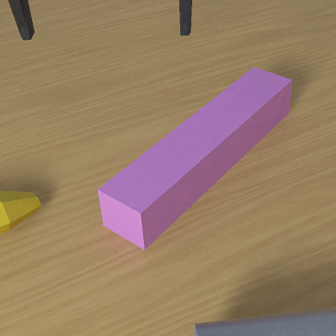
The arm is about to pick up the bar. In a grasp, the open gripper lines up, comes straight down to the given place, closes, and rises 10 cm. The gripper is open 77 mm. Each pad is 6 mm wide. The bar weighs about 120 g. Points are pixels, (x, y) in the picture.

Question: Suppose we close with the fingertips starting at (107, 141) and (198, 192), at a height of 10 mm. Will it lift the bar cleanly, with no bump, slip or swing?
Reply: Yes.
